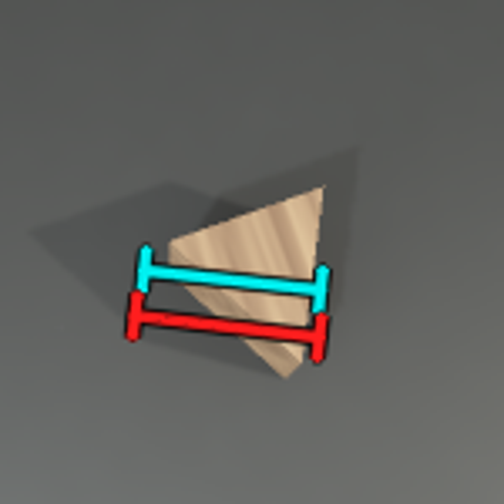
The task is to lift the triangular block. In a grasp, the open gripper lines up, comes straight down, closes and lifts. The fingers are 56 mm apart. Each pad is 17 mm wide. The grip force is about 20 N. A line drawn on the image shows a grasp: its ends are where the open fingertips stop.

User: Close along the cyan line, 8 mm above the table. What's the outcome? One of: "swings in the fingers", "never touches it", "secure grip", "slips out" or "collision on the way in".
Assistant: secure grip
